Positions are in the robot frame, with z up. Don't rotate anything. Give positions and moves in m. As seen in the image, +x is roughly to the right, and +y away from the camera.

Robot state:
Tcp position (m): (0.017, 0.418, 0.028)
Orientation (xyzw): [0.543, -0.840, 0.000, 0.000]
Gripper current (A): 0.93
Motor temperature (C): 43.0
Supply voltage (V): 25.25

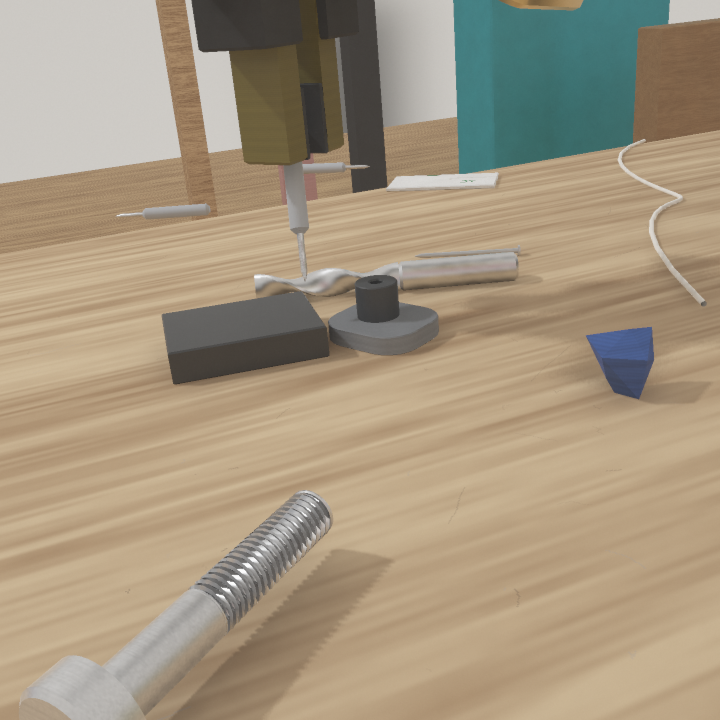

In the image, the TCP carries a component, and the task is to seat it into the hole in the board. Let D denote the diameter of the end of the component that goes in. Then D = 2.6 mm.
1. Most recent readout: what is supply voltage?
25.25 V

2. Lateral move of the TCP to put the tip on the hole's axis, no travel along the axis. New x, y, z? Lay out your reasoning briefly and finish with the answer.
Now at (0.017, 0.418, 0.028)
Move by (0.026, 0.005, 0.000)
x: 0.017 + 0.026 = 0.043
y: 0.418 + 0.005 = 0.423
z: 0.028 + 0.000 = 0.028
Answer: (0.043, 0.423, 0.028)
